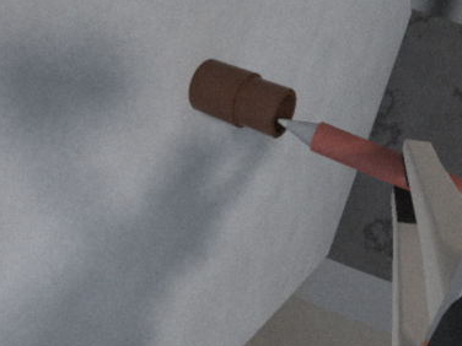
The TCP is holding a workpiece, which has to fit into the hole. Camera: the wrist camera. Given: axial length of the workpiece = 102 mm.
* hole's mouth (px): [284, 113]
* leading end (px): [278, 120]
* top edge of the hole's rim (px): [291, 94]
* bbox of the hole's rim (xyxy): [274, 94, 294, 133]
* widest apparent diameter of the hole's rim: 41 px
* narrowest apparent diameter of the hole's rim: 15 px
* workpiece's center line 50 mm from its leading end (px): [374, 159]
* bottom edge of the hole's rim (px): [277, 133]
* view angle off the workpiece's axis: 72.2°
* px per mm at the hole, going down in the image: 1.8
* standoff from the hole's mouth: 7 mm
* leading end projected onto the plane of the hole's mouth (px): [267, 115]
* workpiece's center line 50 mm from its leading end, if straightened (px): [375, 155]

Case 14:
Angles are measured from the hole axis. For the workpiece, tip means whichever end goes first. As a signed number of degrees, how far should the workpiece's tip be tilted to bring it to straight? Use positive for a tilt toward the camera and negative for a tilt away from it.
-4.9°

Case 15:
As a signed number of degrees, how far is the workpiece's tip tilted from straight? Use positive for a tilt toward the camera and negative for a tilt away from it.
+4.9°

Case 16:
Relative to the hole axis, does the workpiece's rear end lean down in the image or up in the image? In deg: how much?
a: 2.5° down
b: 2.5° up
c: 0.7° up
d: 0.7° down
a

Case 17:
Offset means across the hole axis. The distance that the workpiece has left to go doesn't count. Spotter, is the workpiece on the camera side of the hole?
Yes

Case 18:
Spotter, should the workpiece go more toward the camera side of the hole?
No
